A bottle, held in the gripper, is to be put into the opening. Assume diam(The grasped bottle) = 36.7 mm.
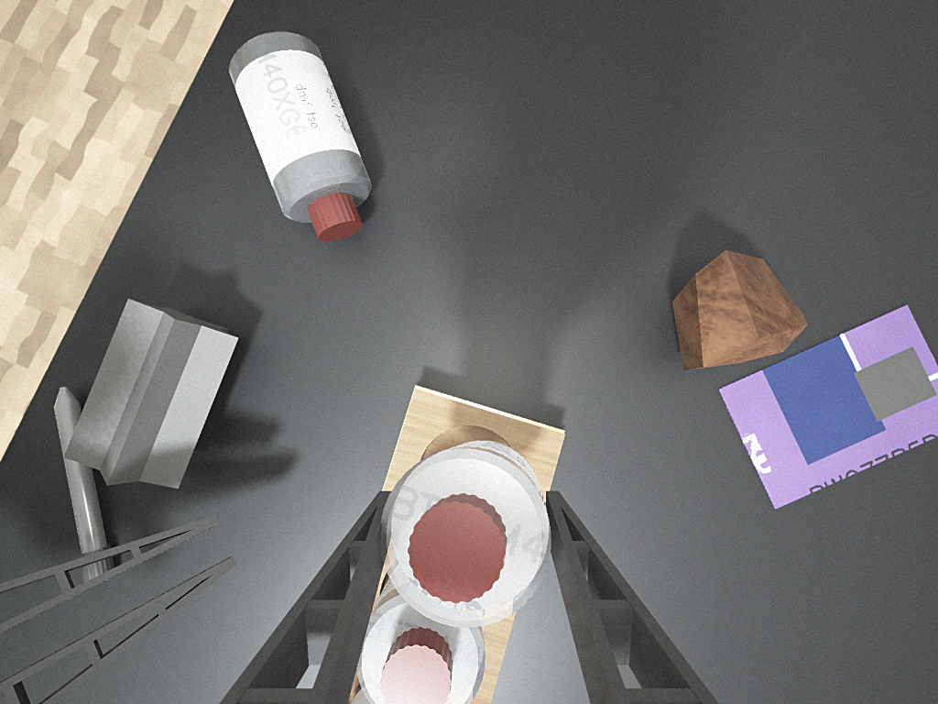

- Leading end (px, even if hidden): (484, 497)
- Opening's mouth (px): (468, 477)
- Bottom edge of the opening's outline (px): (468, 531)
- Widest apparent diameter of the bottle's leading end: 103 px
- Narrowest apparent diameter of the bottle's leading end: 99 px
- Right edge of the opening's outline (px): (520, 477)
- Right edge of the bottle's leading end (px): (534, 497)
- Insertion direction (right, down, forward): [0.00, 0.13, 0.99]
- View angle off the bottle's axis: 8.6 degrees
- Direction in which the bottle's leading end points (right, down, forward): [0.10, 0.13, 0.99]
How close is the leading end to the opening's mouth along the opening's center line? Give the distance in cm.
Unclear when looking along the axis: about 1.90 to 4.10 cm. A side view would settle it.
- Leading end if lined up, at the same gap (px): (468, 488)
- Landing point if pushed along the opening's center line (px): (481, 484)
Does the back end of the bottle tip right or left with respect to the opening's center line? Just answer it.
Left
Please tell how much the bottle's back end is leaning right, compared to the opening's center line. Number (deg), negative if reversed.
-5.6
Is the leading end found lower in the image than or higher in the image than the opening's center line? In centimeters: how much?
0.26 cm lower
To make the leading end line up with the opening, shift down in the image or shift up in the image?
Up
